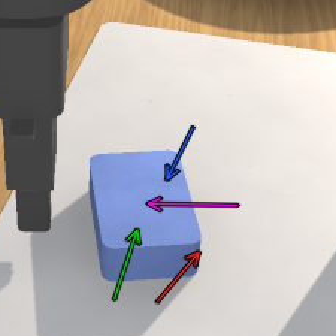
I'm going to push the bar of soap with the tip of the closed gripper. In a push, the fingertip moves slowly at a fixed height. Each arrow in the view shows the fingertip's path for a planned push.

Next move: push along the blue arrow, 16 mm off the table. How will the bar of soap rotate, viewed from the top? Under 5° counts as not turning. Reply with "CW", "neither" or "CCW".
neither
